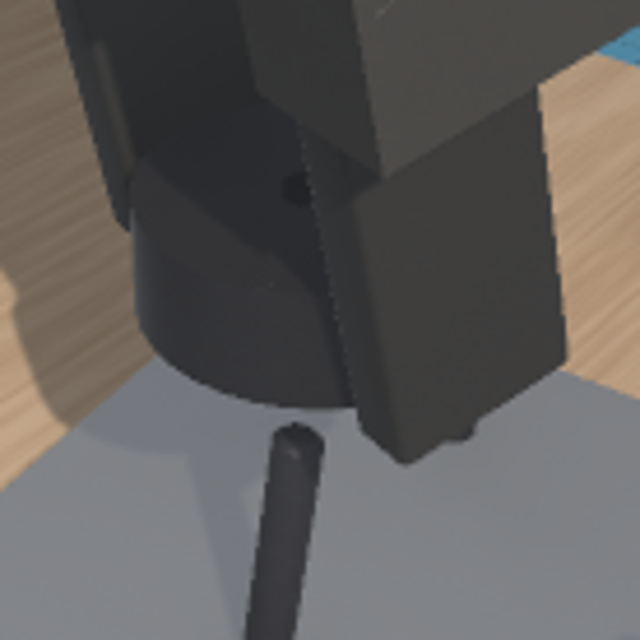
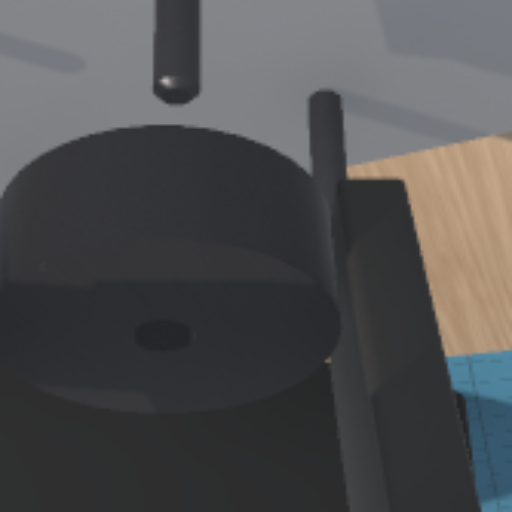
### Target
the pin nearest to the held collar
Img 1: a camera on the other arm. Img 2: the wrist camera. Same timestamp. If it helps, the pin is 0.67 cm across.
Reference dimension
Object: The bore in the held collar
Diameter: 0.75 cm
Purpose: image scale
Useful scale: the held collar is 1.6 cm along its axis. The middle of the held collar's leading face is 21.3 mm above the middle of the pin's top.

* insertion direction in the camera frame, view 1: [-0.05, 0.90, 0.43]
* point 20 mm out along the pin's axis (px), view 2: (174, 227)
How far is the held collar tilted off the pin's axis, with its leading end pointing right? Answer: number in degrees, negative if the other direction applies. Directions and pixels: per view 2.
-1
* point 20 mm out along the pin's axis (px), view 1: (319, 298)
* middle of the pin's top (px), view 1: (299, 433)
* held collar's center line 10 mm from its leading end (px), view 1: (310, 229)
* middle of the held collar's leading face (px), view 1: (309, 299)
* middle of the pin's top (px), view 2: (176, 97)
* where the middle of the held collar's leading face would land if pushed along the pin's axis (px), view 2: (166, 85)
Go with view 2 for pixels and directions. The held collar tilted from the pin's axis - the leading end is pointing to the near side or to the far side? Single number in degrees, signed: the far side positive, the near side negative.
8
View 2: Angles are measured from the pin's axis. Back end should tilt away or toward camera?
away
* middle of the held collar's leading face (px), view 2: (163, 226)
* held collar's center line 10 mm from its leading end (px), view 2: (163, 295)
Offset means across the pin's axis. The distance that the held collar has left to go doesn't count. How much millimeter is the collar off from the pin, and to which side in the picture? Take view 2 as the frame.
1.4 mm to the left
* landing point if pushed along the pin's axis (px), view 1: (288, 445)
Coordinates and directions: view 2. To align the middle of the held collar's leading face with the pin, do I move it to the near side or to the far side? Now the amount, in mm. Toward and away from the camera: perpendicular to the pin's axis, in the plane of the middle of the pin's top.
2.8 mm to the far side
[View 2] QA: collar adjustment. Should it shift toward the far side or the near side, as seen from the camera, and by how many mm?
Far side, 2.8 mm
